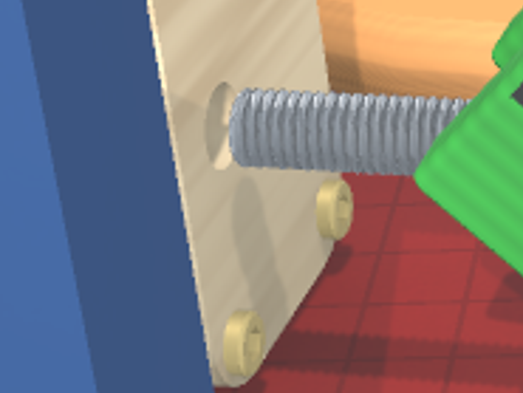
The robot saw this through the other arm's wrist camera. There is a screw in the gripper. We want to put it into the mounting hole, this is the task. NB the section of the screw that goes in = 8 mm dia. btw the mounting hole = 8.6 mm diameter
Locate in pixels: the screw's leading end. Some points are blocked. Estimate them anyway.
(243, 127)
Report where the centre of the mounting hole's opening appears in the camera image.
(222, 126)
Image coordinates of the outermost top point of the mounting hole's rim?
(224, 82)
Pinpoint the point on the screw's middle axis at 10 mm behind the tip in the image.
(338, 132)
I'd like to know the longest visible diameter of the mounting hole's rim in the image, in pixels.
88 px
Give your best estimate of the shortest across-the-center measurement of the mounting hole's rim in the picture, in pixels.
34 px
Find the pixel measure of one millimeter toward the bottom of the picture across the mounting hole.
10.2
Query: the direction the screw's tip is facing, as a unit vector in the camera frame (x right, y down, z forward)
[-0.95, -0.03, 0.30]
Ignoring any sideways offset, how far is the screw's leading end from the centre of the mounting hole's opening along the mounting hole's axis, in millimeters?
2.1 mm
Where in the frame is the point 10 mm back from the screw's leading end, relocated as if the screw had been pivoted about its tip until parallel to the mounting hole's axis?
(338, 131)
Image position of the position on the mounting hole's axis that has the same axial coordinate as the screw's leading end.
(242, 126)
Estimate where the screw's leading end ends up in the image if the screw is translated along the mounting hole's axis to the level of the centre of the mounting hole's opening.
(223, 126)
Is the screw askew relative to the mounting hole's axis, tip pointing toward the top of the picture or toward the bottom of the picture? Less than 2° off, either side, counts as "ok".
ok
